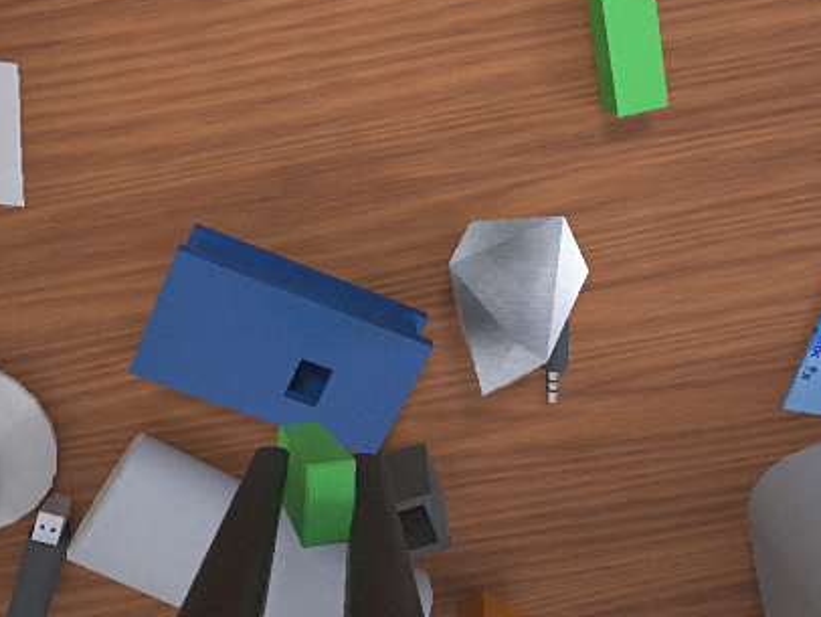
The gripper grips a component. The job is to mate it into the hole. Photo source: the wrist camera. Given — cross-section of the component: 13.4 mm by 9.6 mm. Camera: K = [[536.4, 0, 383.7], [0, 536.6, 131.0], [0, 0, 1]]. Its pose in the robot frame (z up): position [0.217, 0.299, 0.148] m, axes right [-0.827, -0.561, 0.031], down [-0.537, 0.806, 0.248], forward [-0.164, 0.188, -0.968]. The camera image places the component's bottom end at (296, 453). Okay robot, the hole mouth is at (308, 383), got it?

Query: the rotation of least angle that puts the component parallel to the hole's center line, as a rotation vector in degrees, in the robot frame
[-35, -1, 0]
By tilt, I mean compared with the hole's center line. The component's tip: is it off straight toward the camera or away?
Away, by 32°.
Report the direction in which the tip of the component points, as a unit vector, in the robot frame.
[-0.01, 0.57, -0.82]
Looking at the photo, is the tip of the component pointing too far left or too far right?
It's pointing too far left.
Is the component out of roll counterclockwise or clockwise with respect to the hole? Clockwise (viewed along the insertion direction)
counterclockwise
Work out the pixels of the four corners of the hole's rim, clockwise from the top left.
(301, 358), (333, 370), (315, 407), (283, 396)
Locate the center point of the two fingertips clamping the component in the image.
(319, 462)
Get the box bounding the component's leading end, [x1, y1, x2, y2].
[277, 424, 314, 484]
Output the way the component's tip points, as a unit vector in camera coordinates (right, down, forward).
[-0.34, 0.26, 0.90]
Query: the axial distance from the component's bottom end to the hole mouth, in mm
23.4
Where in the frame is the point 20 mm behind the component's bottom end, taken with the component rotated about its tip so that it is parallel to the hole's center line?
(284, 533)
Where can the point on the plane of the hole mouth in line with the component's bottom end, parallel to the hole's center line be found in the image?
(307, 385)
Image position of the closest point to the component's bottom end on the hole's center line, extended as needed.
(298, 451)
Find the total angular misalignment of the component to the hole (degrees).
35
